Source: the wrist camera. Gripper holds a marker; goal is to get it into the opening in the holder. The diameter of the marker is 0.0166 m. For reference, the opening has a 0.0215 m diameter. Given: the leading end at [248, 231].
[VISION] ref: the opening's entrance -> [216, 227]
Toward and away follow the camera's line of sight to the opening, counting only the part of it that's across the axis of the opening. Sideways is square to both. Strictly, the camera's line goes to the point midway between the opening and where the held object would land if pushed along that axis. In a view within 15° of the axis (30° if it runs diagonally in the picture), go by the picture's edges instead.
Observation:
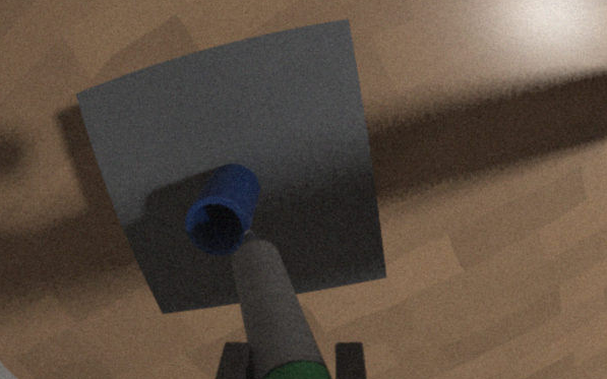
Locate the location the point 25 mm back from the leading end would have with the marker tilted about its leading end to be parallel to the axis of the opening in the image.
[238, 265]
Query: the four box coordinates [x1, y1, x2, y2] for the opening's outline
[191, 203, 242, 250]
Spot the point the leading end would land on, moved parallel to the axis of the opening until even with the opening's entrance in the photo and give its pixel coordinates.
[248, 227]
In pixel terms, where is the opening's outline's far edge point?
[209, 248]
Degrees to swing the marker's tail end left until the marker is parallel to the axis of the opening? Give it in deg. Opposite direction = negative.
12.6
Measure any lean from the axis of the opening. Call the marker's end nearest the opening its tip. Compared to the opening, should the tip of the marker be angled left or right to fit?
Right.
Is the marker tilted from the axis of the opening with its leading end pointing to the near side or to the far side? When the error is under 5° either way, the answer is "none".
Far side
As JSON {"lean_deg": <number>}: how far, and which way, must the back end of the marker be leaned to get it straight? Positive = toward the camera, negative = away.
{"lean_deg": -6.6}
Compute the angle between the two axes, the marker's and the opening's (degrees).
14.2°
